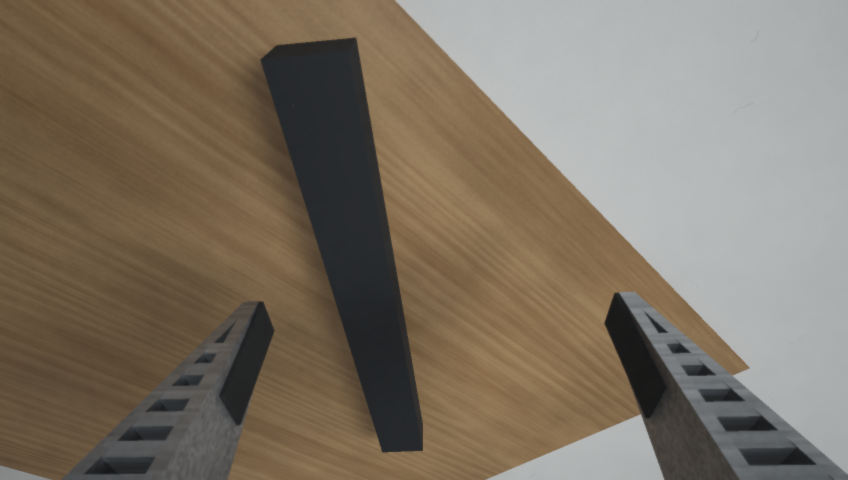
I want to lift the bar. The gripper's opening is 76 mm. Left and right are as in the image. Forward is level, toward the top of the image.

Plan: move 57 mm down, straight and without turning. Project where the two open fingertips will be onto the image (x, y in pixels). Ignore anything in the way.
(319, 186) and (549, 178)

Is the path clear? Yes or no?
No
